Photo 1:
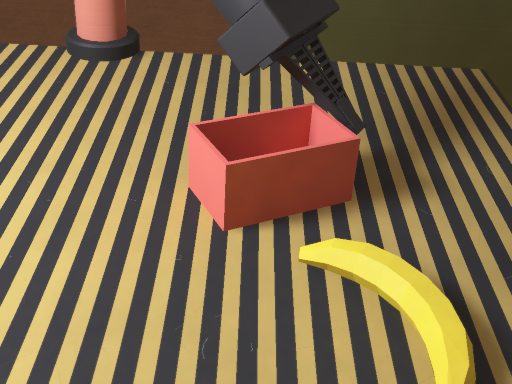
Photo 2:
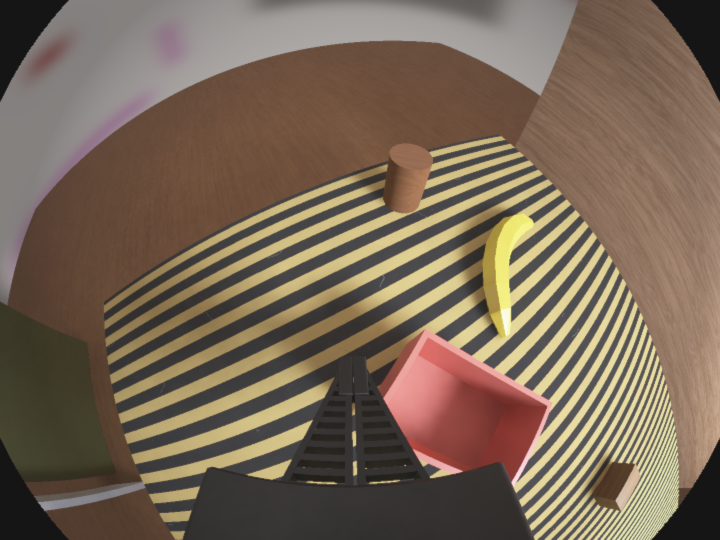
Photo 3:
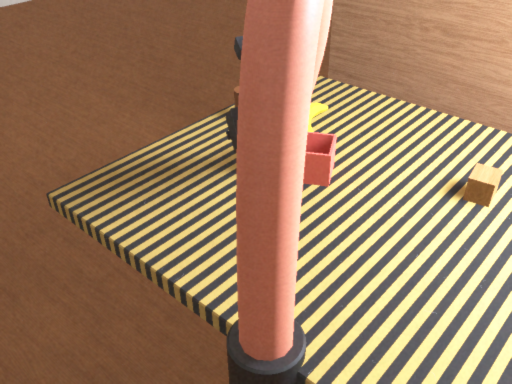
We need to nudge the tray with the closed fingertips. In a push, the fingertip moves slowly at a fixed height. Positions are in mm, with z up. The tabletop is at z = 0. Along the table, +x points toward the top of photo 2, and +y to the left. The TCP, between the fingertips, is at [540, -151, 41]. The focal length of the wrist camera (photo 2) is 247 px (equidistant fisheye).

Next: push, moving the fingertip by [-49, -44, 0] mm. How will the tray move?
It slides, and turns counterclockwise by about 30° (seen from above).

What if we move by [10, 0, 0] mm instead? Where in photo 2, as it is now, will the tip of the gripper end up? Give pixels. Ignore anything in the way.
[352, 346]

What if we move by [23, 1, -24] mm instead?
[352, 335]
